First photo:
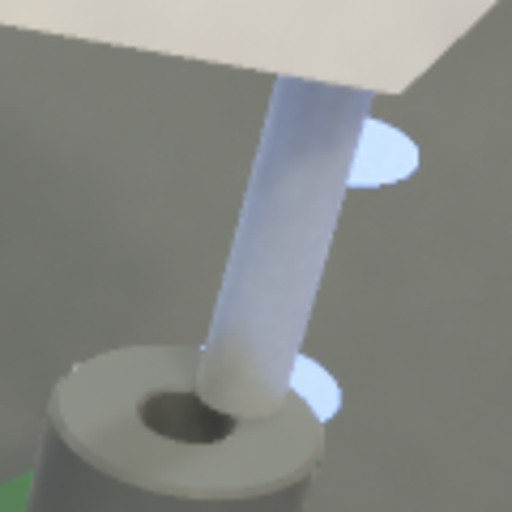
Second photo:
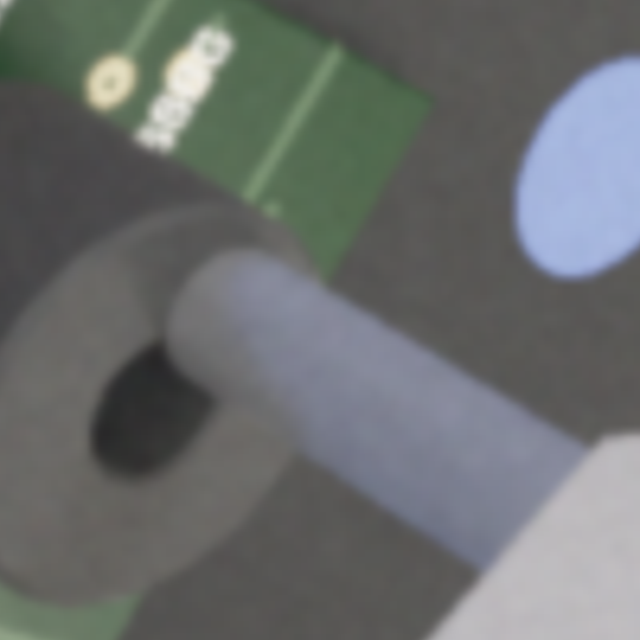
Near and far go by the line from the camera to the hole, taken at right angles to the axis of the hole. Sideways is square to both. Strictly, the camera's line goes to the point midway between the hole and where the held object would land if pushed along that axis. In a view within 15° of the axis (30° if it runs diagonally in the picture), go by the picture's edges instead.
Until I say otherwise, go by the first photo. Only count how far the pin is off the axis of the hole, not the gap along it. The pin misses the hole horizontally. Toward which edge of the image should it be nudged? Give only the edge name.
left
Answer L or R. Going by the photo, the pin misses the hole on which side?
R
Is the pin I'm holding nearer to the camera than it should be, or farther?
It's farther than it should be.
